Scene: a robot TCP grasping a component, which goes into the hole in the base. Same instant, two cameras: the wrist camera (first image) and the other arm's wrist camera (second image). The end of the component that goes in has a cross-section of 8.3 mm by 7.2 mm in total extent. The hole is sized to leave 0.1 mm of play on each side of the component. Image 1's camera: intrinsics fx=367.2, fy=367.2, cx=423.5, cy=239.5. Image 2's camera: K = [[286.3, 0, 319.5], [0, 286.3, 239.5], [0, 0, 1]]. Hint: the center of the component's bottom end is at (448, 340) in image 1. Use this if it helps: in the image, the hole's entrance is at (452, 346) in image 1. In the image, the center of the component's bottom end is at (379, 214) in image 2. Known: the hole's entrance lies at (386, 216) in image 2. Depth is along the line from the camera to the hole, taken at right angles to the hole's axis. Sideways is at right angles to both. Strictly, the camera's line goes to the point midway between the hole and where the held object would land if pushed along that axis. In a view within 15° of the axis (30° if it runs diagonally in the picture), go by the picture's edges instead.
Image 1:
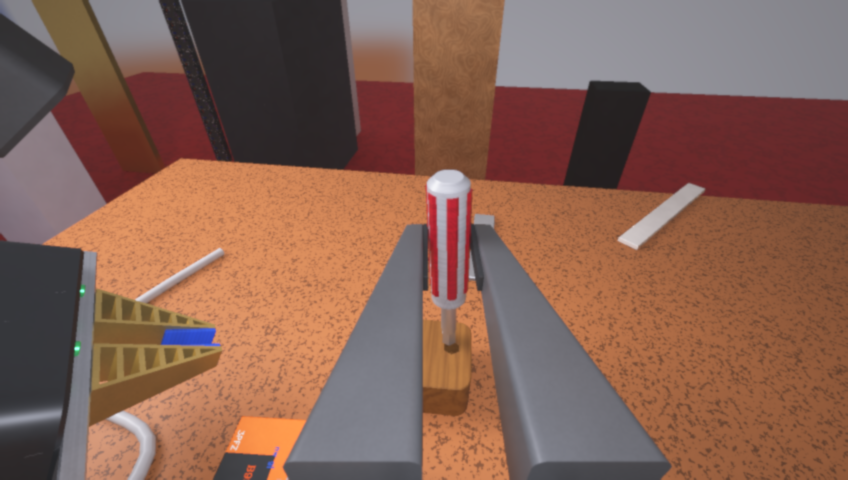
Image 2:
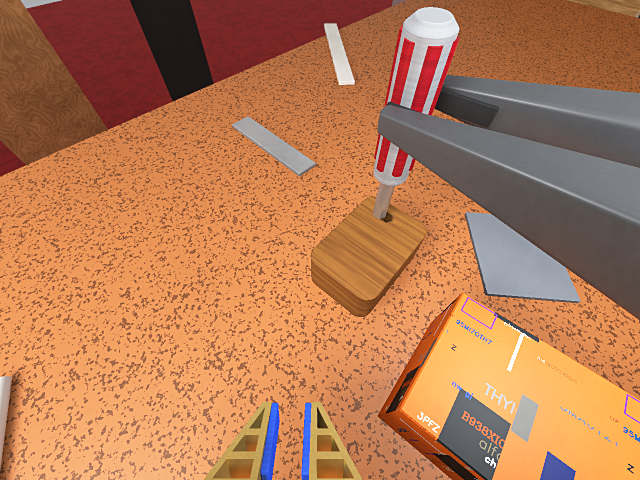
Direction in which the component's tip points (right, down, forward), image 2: [0.01, 0.53, 0.85]
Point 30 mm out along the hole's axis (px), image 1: (454, 309)
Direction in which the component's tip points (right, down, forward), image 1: [0.04, 0.80, 0.60]
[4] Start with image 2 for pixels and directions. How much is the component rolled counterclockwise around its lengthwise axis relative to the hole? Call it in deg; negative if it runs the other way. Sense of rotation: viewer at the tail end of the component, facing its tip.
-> 6
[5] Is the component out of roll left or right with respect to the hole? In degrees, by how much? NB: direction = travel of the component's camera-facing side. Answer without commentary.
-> Right, 6 deg
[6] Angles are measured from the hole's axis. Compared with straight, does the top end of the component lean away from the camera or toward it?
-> toward
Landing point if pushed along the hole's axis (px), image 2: (378, 214)
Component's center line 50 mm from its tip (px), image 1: (448, 274)
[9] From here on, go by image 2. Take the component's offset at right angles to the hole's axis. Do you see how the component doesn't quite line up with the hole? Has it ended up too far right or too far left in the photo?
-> It's ended up too far left.
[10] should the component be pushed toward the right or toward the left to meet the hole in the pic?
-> toward the right
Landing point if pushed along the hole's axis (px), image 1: (448, 340)
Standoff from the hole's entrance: 0.3 mm
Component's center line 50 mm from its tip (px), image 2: (396, 149)
